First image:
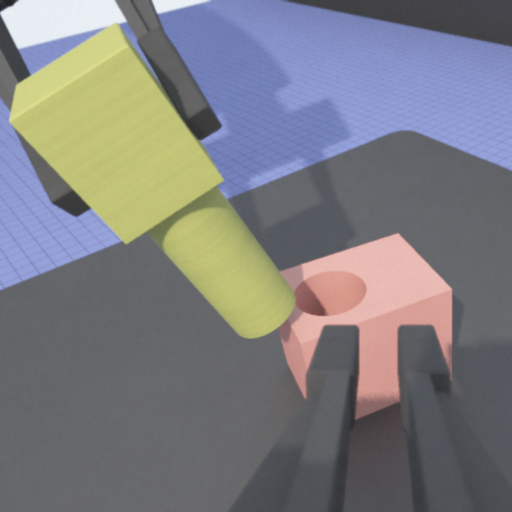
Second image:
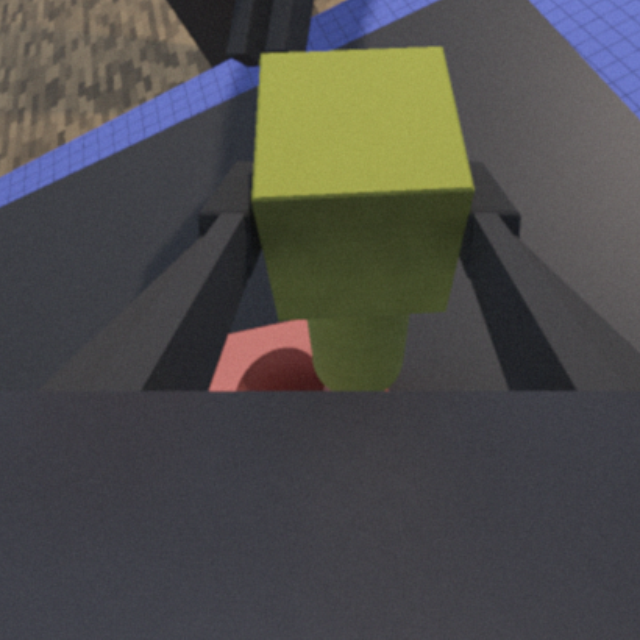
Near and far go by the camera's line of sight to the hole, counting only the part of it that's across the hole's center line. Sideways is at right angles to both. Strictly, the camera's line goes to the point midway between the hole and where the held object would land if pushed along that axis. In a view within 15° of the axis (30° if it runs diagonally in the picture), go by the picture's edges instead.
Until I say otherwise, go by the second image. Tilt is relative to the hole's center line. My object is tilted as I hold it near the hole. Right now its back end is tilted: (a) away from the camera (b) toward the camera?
b

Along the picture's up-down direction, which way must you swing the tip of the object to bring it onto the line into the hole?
Upward

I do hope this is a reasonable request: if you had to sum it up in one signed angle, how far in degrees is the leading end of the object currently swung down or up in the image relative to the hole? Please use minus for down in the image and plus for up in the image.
-13°

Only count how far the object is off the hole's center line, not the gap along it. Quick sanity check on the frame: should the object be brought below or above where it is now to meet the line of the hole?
Below

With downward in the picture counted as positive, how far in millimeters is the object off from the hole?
-26.7 mm

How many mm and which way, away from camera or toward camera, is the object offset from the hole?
15.7 mm toward the camera.

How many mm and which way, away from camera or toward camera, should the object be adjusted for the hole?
15.7 mm away from the camera.
